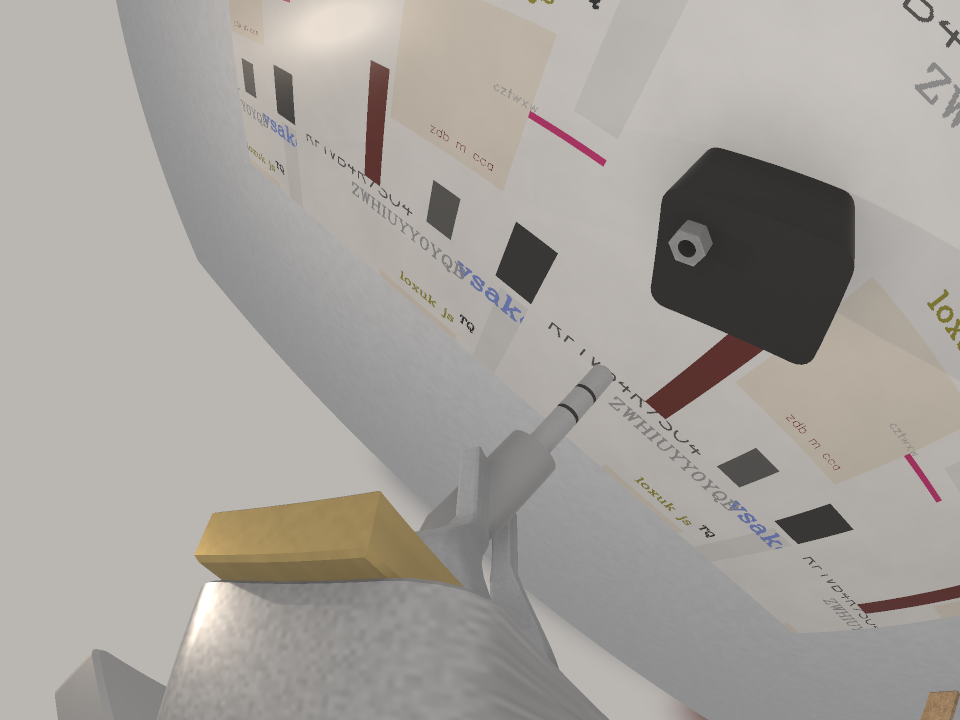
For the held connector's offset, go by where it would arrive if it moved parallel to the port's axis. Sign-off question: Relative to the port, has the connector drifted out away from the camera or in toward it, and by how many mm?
Out away from the camera, 4.3 mm
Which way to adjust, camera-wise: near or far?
Near.
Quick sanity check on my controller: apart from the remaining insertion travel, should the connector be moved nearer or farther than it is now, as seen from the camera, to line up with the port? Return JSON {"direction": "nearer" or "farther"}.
{"direction": "nearer"}
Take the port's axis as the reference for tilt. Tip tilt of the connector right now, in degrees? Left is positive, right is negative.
-3°
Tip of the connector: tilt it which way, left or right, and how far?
3° to the left
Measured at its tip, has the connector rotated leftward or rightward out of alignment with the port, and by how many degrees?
Rightward, 3°
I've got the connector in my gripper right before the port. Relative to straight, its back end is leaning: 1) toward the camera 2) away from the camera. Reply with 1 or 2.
2
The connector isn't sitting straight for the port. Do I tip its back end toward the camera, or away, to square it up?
Toward
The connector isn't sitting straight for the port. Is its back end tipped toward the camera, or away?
Away
